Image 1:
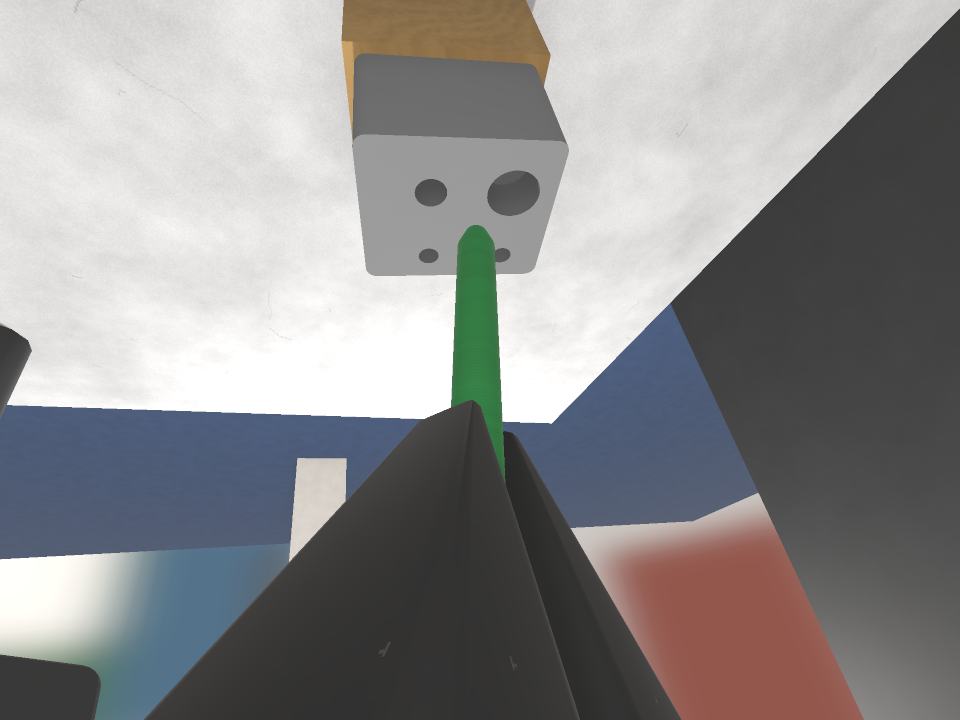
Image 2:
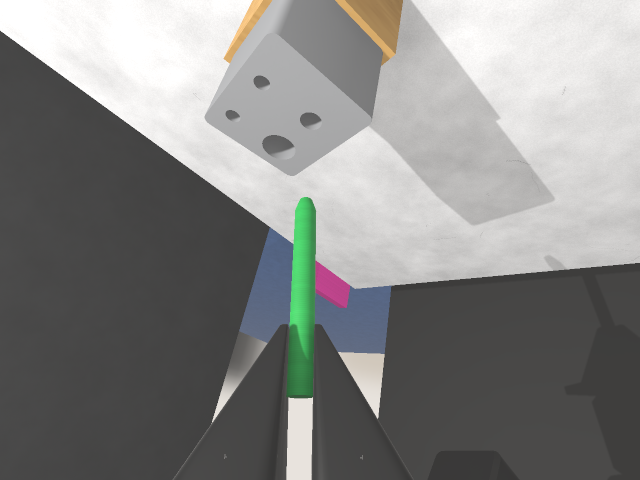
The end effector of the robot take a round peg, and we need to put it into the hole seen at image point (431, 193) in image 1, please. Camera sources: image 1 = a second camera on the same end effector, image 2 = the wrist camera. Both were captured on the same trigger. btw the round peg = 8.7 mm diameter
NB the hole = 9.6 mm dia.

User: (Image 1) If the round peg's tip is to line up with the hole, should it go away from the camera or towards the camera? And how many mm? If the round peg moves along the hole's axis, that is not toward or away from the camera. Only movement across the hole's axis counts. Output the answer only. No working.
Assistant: Away, 10.1 mm
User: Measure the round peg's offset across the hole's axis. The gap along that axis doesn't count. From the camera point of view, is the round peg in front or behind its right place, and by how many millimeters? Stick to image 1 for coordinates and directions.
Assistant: In front, 10.1 mm
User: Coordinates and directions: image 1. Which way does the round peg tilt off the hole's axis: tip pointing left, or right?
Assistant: Right
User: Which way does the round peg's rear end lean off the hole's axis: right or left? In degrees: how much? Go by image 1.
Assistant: Left, 7°
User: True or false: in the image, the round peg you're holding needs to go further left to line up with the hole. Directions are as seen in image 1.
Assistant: True
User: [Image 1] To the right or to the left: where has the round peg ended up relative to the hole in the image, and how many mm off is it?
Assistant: To the right, 10.1 mm
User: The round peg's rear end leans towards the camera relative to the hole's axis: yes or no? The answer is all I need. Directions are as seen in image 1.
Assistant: Yes
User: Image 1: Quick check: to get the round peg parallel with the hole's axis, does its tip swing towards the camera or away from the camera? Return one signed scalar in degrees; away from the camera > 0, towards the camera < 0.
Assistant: -8
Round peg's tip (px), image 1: [476, 234]
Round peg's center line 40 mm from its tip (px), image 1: [476, 359]
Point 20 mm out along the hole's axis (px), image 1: [436, 239]
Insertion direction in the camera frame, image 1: [-0.13, -0.83, 0.54]
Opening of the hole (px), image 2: [310, 121]
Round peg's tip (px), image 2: [305, 200]
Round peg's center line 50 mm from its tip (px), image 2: [302, 317]
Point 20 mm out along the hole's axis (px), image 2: [301, 156]
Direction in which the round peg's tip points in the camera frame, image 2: [0.00, -0.86, 0.51]
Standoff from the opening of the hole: 31.4 mm
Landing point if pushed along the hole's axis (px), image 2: [319, 145]
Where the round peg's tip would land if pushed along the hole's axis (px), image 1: [461, 157]
